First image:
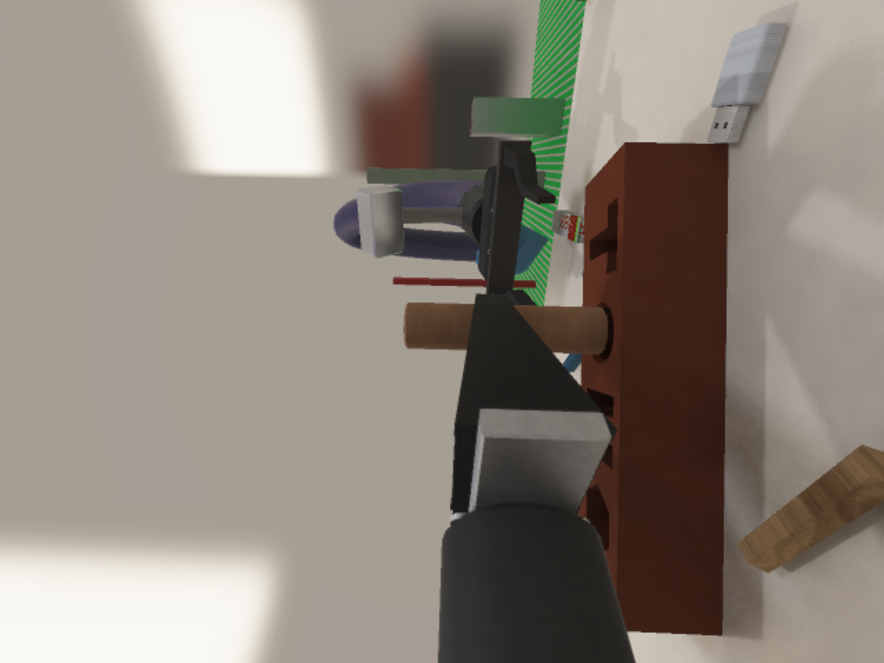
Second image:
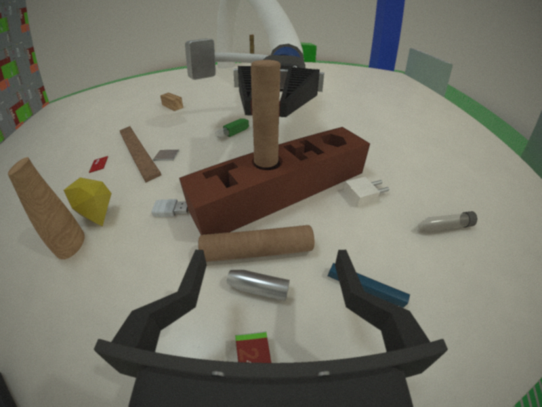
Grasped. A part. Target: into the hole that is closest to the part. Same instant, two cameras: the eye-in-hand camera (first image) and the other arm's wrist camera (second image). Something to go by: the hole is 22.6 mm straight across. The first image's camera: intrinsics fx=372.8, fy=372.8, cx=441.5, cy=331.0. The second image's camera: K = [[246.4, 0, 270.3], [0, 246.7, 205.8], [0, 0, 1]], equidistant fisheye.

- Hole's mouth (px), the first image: (600, 333)
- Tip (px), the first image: (600, 330)
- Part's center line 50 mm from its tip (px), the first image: (484, 327)
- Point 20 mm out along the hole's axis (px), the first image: (554, 331)
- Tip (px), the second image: (266, 161)
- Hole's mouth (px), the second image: (267, 161)
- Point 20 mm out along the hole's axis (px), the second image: (267, 140)
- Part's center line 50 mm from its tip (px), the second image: (265, 106)
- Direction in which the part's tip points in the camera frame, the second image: [-0.01, 0.72, 0.70]
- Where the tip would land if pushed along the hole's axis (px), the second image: (266, 161)
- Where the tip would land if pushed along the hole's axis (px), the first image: (600, 330)
